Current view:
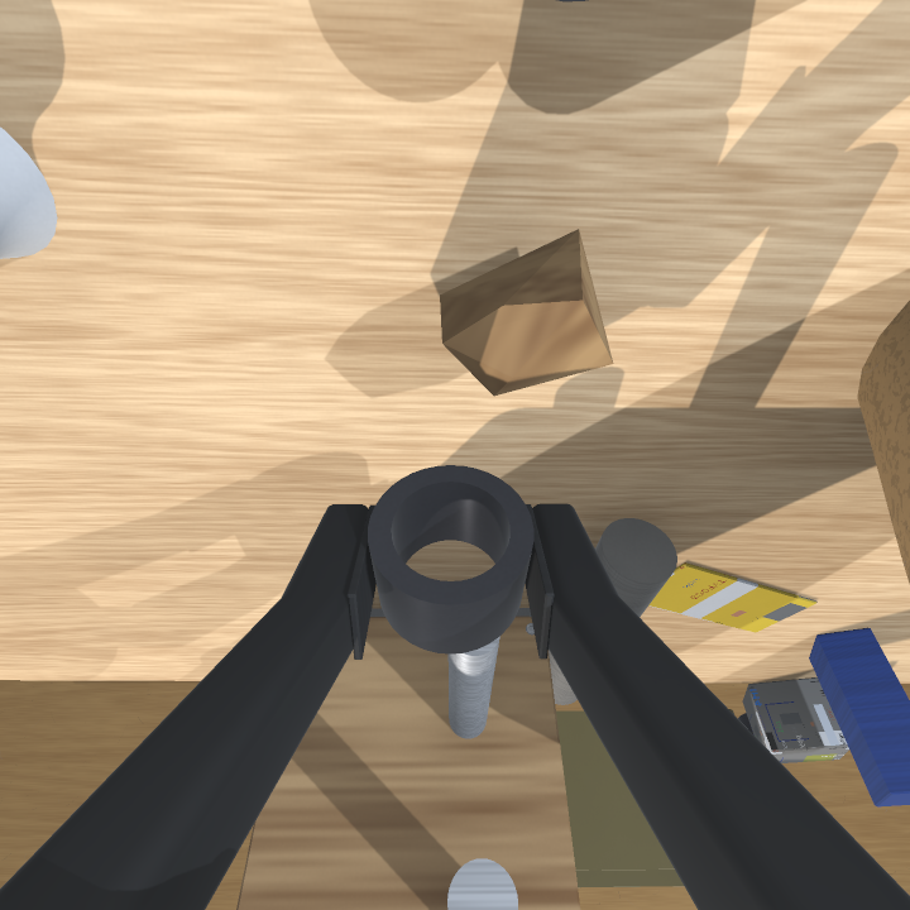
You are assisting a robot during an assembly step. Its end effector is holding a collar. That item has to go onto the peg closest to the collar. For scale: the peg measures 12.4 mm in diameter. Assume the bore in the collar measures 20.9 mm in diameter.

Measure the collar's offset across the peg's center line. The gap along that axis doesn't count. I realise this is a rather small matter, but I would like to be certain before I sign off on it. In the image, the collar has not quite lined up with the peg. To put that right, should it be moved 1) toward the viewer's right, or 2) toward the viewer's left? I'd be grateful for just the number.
1

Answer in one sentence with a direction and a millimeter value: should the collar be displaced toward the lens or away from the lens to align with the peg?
It should be displaced 0.7 mm away from the lens.

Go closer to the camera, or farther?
Farther.

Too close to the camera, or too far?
Too close.
